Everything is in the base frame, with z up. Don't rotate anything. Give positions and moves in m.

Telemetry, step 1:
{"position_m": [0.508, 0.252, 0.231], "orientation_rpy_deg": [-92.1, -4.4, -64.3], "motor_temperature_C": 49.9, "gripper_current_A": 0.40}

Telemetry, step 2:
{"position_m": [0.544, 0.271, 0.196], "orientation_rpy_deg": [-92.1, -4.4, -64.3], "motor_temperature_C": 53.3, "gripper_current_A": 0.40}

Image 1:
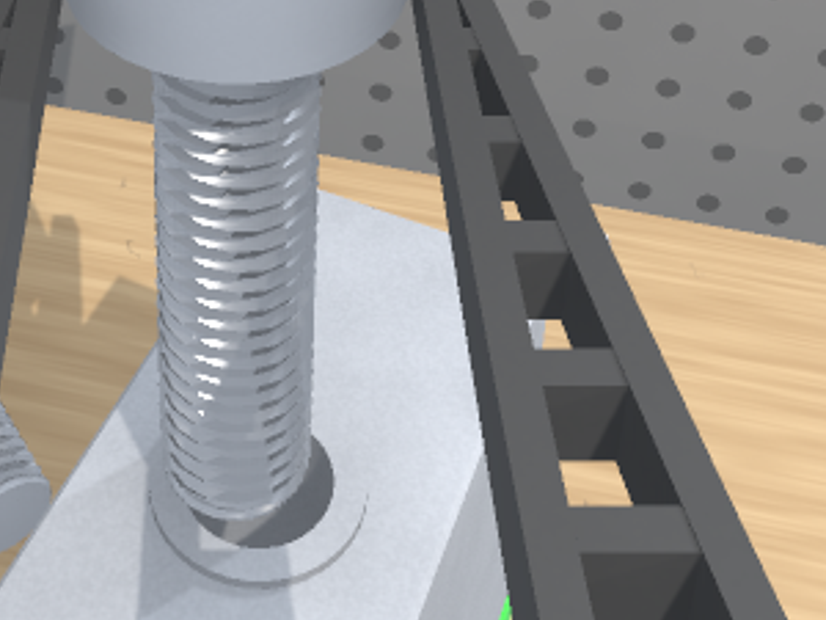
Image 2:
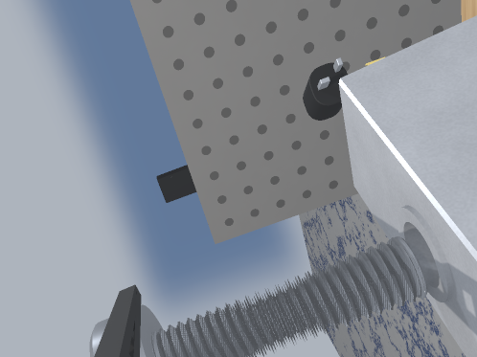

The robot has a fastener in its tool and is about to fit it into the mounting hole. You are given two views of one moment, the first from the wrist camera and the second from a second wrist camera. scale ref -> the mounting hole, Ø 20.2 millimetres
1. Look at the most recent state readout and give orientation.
[-92.1, -4.4, -64.3]
